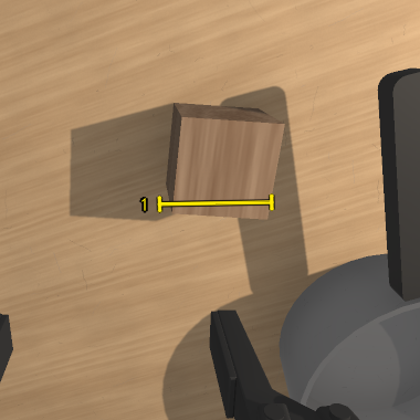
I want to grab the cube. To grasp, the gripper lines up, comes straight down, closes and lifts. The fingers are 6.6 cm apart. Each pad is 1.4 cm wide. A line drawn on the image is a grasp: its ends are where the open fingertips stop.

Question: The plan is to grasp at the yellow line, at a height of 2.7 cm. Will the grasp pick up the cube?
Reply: Yes.
